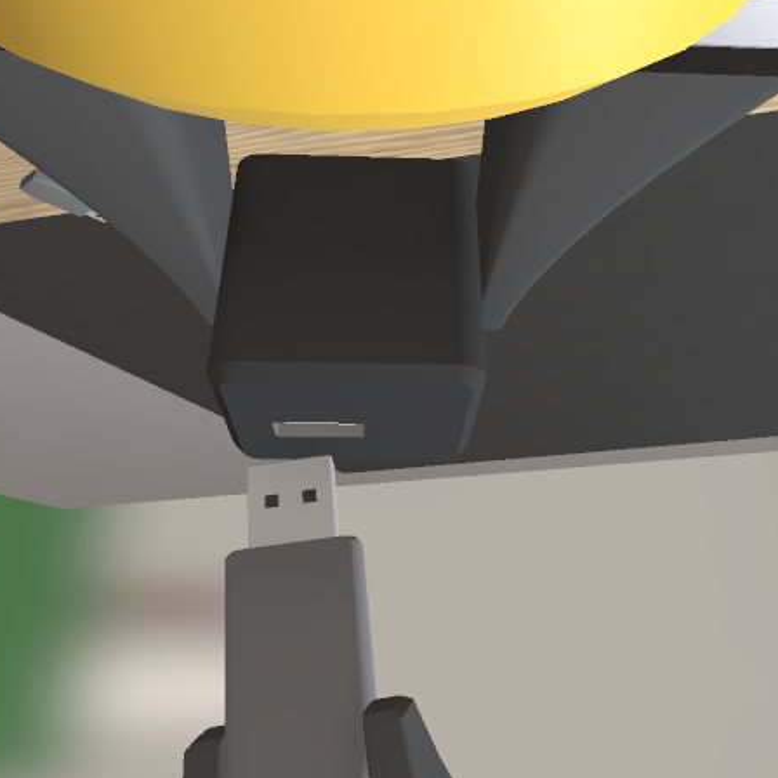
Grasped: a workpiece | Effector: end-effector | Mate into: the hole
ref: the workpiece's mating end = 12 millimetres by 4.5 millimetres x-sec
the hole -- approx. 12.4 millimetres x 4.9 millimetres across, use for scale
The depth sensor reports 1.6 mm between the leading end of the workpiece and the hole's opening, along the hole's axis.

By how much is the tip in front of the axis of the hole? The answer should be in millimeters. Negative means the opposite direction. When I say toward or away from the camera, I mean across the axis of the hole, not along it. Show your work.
Tip at (291, 464), hole at (319, 430)
Gap along the axis ≈ 1.6 mm
Pushed straight in, it lands at (292, 453)
Its miss has a component of 24.8 px away from the viewer
Scale that way ≈ 2.6 px/mm
Offset = 24.8 / 2.6 = 9.5 mm
Final answer: -9.5
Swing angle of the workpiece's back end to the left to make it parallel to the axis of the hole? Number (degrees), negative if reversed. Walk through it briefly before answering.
Tip at (291, 464)
30 mm back along its center line: (301, 693)
If it were straight, that would be at (272, 695)
The difference has a component of 29.1 px to the right
At about 8.05 px/mm, that's 29.1 / 8.05 = 3.6 mm
Its back end leans asin(3.6 / 30) = 7° that way, so its tip points to the left
Final answer: +7
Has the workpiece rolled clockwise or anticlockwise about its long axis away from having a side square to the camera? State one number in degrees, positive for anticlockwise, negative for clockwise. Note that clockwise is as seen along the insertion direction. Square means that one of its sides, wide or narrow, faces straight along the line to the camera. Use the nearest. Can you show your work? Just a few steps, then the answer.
Across its tip, its midline runs from (249, 469) to (332, 459)
Square to the camera, that would run from (249, 467) to (332, 461)
So it's rolled about 8° anticlockwise
Final answer: +8
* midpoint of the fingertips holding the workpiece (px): (296, 718)
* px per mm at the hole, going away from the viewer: 2.8
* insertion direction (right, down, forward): [-0.01, -0.84, 0.54]
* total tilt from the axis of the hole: 7 degrees
